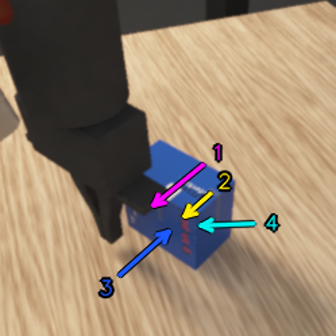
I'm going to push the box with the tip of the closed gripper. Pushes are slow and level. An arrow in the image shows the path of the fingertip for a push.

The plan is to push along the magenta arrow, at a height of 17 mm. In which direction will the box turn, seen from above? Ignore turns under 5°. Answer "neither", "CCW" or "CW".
CCW
